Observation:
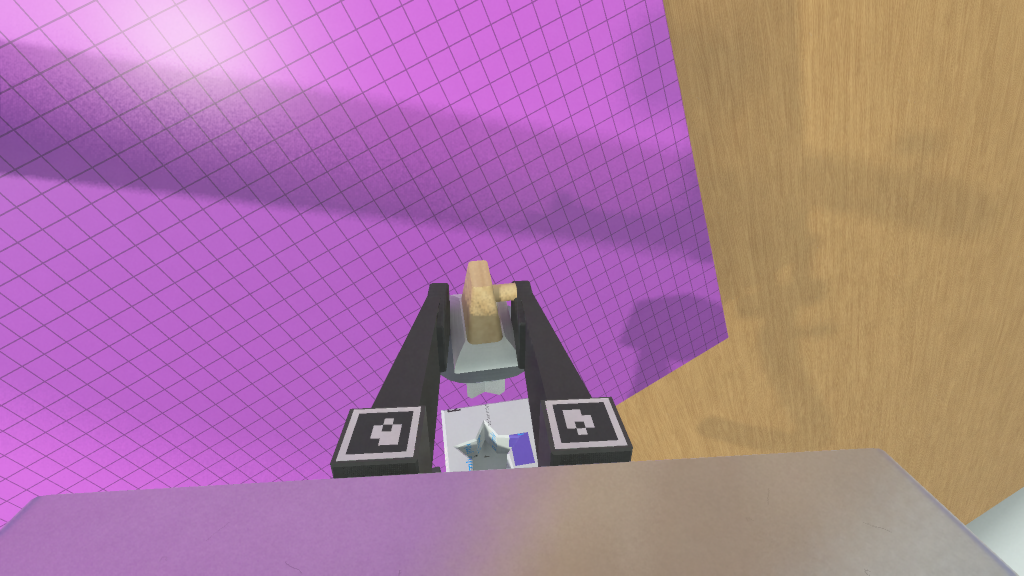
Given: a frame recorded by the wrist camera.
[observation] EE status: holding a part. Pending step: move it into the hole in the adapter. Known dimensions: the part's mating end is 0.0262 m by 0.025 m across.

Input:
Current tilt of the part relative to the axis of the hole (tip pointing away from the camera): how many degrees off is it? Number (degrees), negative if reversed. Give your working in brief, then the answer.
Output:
If it were straight, the part would be seen about 38° from end-on
It's seen about 38° from end-on
Its rear end leans 38 - 38 = 0°
Final answer: 0

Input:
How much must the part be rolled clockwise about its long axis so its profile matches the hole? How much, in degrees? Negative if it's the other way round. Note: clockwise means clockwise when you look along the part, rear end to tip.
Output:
-1

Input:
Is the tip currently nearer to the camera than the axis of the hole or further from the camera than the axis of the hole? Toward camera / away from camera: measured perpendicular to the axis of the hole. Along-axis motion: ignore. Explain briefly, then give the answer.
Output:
Tip at x=483, y=381, hole at x=489, y=451
Gap along the axis ≈ 51.7 mm
Pushed straight in, it lands at x=484, y=441
Its miss has a component of 9.8 px further from the camera
Scale that way ≈ 1.74 px/mm
Offset = 9.8 / 1.74 = 5.6 mm
Final answer: further
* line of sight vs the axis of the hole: 29°
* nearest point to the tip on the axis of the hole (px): x=488, y=391
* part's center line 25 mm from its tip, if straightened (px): x=482, y=344
